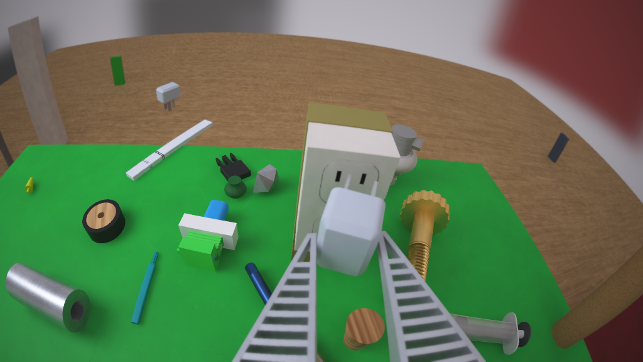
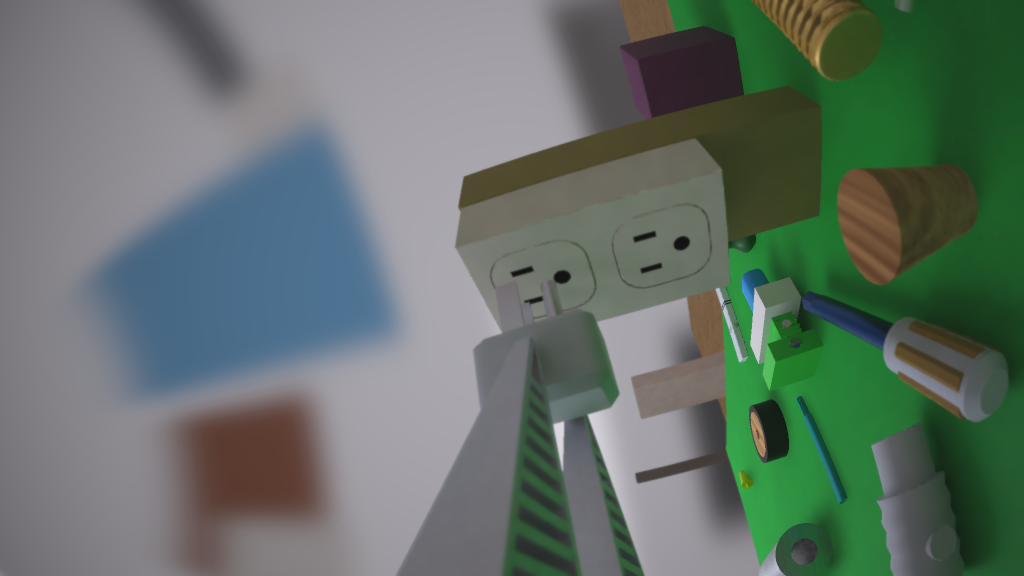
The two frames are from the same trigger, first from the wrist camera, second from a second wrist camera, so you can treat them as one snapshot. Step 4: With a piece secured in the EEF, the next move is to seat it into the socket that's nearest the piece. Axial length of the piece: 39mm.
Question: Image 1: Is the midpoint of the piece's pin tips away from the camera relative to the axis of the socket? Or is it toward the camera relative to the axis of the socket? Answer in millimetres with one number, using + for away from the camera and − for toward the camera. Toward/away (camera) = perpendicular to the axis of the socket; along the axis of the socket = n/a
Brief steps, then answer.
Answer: Image 1: leading end at (359, 189), socket at (348, 185)
Image 2: leading end at (529, 289), socket at (544, 282)
Let g be the gap along the axis, d the offset away from image 1's camera, and s the offset to the right in image 1
s ≈ 5.2 mm
In image 1 it looks 2.7 mm out along the axis: 0.67 g + 0.75 d - 0.02 s = 2.7
In image 2 it looks 1.9 mm out along the axis: 0.64 g - 0.4 d - 0.65 s = 1.9
Solving: g = 6.8 mm, d = -2.3 mm
Answer: -2.3
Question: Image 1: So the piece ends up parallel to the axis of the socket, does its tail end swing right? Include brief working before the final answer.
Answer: Leading end at (359, 189)
30 mm back along its center line: (347, 237)
If it were straight, that would be at (367, 238)
The difference has a component of 19.3 px left
At about 2.4 px/mm, that's 19.3 / 2.4 = 8.0 mm
Its tail end leans asin(8.0 / 30) = 15° that way, so its leading end points right
Answer: yes
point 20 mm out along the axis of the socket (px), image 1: (352, 213)
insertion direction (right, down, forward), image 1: [-0.01, -0.65, 0.76]
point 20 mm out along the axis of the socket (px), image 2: (548, 327)
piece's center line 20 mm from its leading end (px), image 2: (541, 348)
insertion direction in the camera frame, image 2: [-0.01, -0.65, 0.76]
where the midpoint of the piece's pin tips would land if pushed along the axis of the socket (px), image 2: (528, 275)
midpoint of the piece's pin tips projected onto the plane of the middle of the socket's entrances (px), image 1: (358, 180)
